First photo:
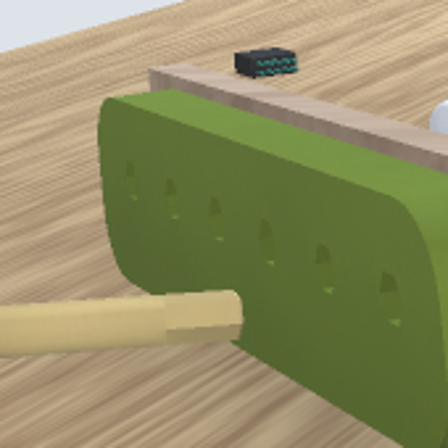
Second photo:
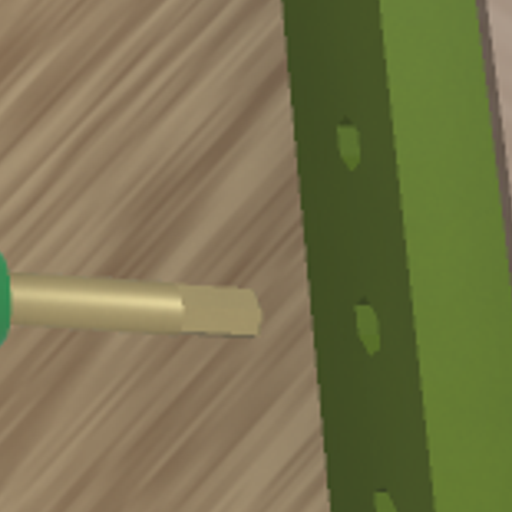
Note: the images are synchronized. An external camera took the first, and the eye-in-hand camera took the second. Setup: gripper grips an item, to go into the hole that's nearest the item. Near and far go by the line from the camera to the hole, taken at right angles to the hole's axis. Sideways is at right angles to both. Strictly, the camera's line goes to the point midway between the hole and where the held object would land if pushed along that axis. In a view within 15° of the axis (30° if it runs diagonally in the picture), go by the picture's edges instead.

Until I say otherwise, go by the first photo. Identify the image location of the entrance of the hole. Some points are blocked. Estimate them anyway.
(324, 268)
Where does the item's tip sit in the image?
(238, 314)
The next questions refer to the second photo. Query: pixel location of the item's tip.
(253, 314)
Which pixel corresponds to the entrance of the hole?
(367, 325)
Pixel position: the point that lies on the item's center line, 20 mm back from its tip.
(93, 303)
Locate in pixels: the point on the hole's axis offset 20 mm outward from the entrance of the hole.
(198, 324)
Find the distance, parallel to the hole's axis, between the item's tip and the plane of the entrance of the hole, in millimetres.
12.0 mm
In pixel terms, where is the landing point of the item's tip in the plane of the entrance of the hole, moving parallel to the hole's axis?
(353, 315)
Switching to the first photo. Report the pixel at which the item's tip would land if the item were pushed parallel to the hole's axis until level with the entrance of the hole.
(326, 298)
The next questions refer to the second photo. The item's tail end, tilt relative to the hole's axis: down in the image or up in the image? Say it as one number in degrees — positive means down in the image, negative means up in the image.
-3
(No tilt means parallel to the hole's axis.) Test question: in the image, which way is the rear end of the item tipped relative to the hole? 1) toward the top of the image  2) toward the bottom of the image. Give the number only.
1
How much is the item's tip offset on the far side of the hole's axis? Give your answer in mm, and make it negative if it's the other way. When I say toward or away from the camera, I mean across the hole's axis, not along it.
3.8
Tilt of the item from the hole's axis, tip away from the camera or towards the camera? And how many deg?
6° away
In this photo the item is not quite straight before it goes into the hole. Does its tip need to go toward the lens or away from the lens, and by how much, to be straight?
Toward the lens, 6°
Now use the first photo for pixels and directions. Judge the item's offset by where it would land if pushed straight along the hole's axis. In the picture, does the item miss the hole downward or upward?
It misses downward in the picture.
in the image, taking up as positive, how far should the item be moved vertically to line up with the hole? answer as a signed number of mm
+3.8 mm
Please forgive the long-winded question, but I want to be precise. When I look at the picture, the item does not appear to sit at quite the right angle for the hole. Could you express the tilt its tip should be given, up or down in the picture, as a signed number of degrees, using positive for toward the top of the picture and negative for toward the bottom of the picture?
+6°
